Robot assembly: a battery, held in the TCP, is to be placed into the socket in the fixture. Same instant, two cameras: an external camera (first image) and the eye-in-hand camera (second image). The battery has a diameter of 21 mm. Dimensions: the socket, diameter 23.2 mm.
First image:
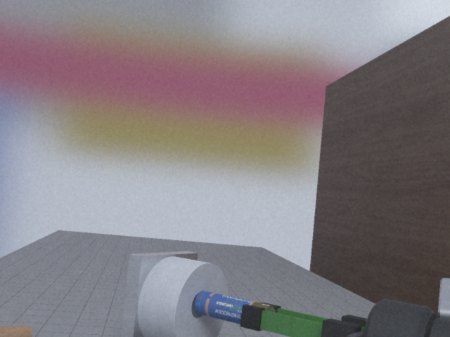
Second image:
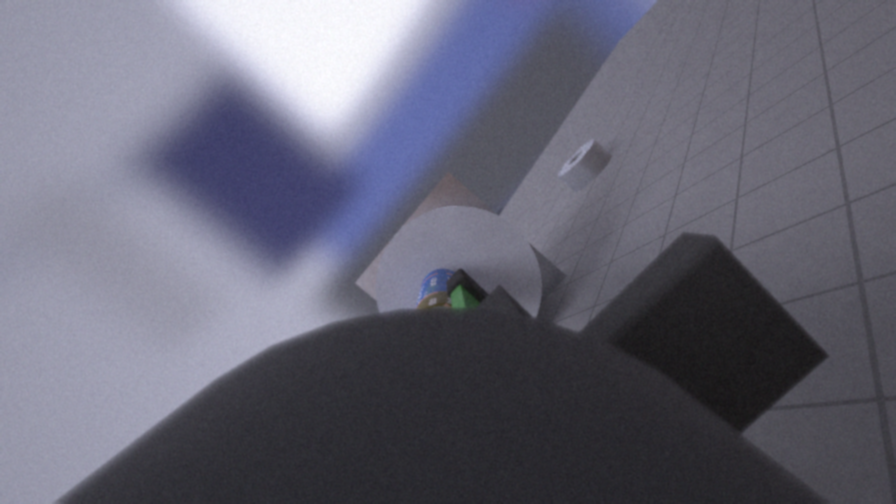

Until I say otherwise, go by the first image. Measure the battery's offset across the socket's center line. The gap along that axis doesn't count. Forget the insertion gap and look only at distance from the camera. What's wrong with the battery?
Too far from the camera.

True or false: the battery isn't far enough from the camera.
False

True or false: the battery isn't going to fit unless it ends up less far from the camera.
True

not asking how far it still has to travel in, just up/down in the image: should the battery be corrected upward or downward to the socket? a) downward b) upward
a

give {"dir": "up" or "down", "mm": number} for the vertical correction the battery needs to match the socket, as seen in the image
{"dir": "down", "mm": 2.9}

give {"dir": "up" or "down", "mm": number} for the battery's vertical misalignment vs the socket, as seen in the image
{"dir": "up", "mm": 2.9}
